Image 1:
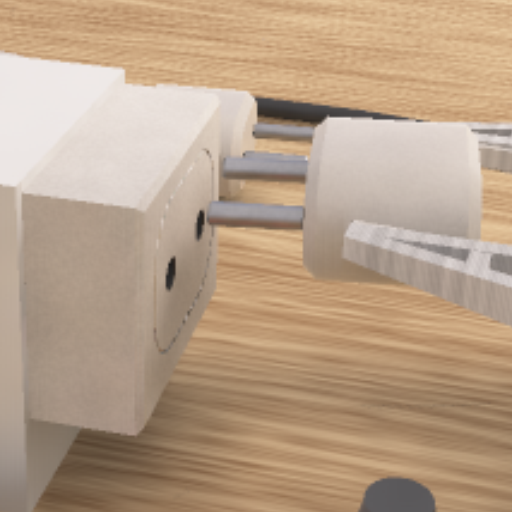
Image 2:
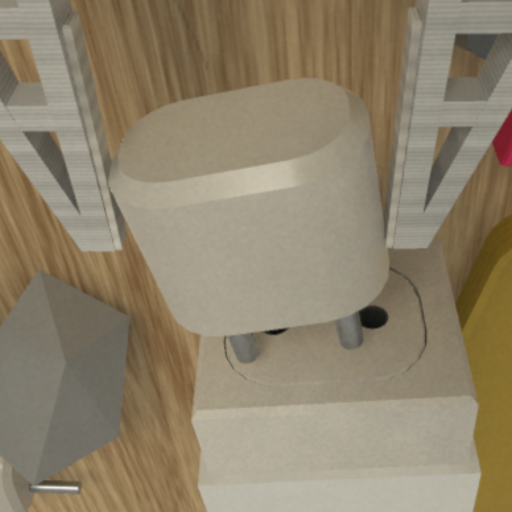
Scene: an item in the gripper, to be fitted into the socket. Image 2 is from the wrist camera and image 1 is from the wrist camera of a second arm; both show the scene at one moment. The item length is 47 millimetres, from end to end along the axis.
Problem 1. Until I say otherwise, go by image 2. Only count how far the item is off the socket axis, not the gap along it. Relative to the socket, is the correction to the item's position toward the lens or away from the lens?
Away from the lens
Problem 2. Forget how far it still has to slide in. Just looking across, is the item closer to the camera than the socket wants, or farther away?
closer
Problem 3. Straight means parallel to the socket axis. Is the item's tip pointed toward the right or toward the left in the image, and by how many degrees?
Toward the right, 6.8°
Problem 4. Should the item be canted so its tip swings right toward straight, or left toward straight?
Left
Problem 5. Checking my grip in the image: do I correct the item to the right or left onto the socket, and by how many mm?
Right, 4.9 mm
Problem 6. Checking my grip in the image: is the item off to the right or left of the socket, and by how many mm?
Left, 4.9 mm
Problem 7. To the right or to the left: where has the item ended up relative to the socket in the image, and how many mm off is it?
To the left, 4.9 mm
